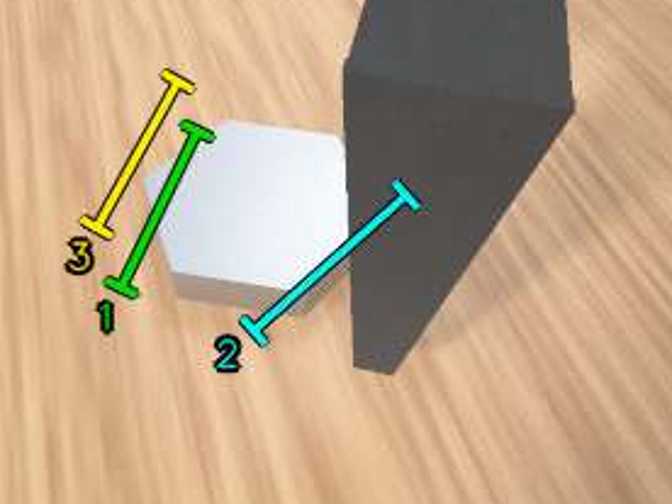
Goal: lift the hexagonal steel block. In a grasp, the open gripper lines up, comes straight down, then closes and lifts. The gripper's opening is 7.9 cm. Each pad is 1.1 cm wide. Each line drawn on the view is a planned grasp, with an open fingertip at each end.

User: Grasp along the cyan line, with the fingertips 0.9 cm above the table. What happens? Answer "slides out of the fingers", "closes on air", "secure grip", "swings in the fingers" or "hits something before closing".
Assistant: slides out of the fingers
